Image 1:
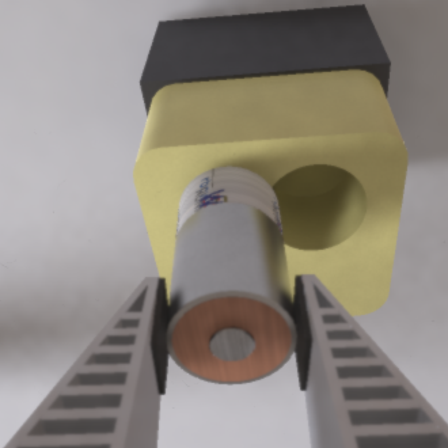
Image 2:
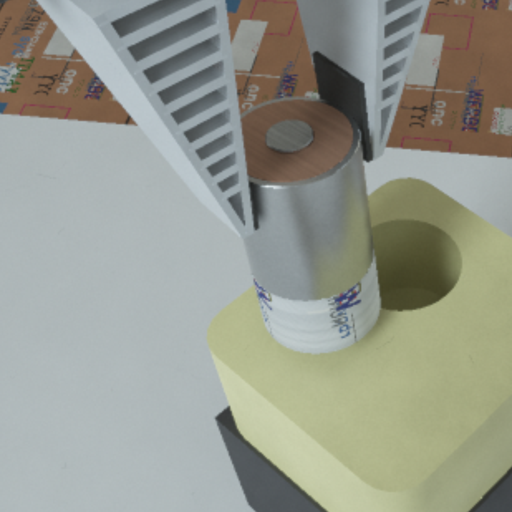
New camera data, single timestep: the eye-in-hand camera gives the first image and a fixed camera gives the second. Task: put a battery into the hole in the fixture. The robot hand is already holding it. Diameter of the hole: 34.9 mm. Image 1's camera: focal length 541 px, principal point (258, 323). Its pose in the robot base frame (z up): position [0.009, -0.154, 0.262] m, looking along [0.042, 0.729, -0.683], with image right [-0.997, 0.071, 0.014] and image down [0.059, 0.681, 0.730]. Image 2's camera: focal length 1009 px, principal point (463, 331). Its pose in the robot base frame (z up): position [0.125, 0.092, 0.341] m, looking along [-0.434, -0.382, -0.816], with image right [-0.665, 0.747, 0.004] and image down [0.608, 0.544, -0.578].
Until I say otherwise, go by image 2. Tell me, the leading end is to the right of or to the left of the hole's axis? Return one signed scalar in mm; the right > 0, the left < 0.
-25
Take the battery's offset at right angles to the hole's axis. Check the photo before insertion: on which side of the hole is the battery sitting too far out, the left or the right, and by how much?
The left, 25 mm
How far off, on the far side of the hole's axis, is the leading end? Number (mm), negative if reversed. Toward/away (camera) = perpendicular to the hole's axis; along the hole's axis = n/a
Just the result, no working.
-15
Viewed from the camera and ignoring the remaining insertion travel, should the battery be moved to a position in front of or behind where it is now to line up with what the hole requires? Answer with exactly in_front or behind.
behind
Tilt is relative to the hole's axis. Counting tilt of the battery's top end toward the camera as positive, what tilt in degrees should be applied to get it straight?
4.3°
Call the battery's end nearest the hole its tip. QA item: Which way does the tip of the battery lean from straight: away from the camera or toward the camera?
The tip leans 4.3° toward the camera.
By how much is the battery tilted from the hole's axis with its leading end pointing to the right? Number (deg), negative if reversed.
0.4
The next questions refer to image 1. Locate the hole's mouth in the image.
(315, 210)
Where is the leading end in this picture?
(229, 212)
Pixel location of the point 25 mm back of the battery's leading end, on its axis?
(230, 256)
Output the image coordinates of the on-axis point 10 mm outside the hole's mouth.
(318, 228)
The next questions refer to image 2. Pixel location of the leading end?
(322, 308)
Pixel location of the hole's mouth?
(403, 263)
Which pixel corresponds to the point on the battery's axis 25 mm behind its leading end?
(310, 246)
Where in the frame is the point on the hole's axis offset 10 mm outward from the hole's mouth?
(401, 241)
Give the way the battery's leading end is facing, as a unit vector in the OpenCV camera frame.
[0.01, 0.64, 0.77]
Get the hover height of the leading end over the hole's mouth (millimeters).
3
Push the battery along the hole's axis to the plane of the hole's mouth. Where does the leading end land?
(323, 315)
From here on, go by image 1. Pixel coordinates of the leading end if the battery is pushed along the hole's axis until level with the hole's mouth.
(229, 206)
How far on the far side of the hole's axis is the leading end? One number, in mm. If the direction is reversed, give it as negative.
-4
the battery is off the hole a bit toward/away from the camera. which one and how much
toward, 4 mm
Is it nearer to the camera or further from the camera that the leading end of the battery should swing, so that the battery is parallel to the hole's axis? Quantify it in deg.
3.6° nearer
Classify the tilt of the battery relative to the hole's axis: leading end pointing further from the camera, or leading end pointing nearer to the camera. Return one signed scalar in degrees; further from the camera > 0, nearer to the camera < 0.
3.6
